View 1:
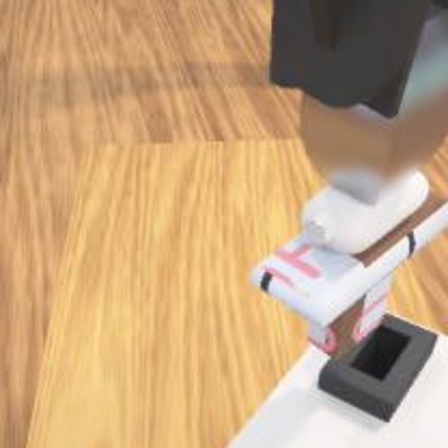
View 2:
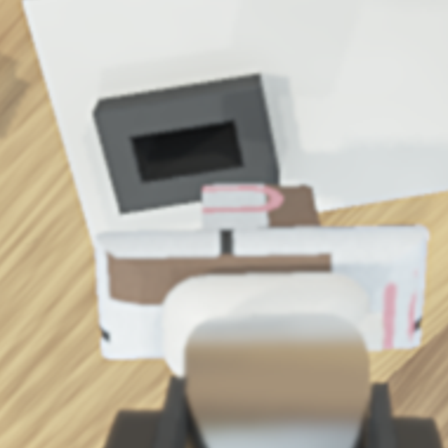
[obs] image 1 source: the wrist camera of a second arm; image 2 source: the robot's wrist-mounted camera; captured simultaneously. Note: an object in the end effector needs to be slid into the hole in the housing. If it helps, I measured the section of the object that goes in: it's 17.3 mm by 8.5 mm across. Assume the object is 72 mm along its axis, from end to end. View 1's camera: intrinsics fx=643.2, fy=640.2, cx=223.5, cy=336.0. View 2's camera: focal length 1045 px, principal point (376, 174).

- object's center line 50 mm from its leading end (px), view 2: (272, 385)
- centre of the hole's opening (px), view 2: (187, 152)
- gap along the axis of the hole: 12.2 mm
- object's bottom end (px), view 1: (344, 333)
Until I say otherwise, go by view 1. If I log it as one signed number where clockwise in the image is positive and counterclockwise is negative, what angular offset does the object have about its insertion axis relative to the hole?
10.9°
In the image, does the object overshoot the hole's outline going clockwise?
Yes.
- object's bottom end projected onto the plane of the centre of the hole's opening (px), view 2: (259, 175)
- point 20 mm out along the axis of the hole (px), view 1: (396, 292)
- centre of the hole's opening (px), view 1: (381, 351)
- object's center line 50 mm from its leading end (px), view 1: (375, 143)
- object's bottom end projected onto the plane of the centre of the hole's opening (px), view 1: (338, 367)
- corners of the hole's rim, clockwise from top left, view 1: (380, 323), (411, 337), (382, 380), (349, 365)
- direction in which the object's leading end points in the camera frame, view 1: [0.04, 0.65, 0.76]
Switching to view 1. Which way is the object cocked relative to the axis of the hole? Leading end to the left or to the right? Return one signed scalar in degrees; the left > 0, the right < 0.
-0.9
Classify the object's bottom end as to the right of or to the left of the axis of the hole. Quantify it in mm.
left, 9.3 mm
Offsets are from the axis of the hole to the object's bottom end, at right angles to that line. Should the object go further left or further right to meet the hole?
right
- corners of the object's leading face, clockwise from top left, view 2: (208, 185), (306, 184), (305, 227), (209, 228)
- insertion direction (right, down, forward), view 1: [0.00, 0.69, 0.72]
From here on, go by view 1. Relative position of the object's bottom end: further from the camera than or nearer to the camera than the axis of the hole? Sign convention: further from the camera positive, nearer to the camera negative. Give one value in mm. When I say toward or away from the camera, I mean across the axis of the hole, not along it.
-8.7
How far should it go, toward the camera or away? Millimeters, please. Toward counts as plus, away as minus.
-8.7 mm
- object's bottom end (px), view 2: (257, 206)
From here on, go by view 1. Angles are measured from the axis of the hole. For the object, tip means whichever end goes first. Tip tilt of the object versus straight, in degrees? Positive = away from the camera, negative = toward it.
+3.5°
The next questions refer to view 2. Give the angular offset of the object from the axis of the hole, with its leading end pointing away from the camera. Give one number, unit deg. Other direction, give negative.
1.3
